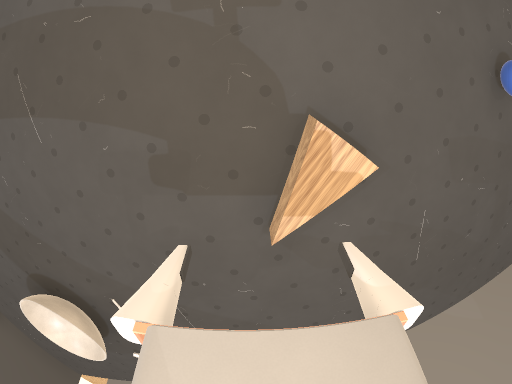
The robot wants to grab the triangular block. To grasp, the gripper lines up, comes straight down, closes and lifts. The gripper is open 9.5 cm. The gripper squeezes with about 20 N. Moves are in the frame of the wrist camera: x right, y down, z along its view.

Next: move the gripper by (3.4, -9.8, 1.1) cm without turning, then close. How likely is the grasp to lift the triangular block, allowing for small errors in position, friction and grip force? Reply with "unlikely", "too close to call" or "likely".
unlikely

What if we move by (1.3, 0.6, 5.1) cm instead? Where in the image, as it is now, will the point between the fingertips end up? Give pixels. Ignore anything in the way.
(278, 242)

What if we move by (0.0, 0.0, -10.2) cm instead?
(284, 348)

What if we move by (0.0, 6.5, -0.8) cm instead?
(265, 342)

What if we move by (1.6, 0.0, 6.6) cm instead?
(281, 231)
